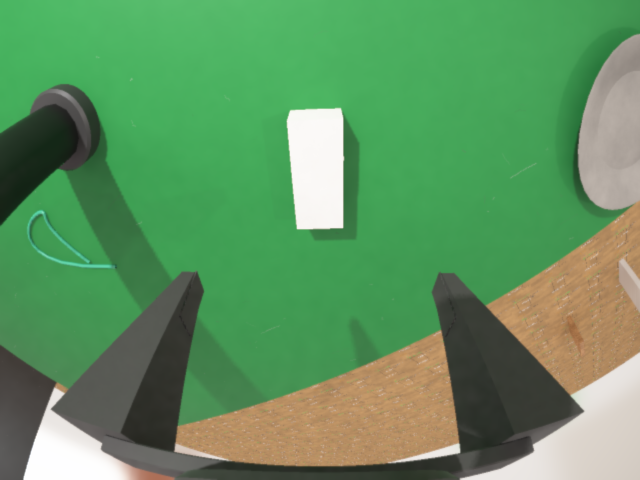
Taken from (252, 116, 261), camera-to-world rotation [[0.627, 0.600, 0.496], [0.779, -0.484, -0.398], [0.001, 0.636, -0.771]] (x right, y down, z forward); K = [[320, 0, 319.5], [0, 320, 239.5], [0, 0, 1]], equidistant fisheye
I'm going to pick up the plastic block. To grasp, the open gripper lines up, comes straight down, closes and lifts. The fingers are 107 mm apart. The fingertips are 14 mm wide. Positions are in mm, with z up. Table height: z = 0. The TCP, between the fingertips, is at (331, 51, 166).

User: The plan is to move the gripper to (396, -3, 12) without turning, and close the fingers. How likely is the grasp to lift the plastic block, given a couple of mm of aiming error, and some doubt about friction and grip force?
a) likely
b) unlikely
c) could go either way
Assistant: c

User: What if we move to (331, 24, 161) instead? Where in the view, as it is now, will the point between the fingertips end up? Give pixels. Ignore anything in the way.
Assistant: (275, 298)

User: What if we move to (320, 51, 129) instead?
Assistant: (304, 217)
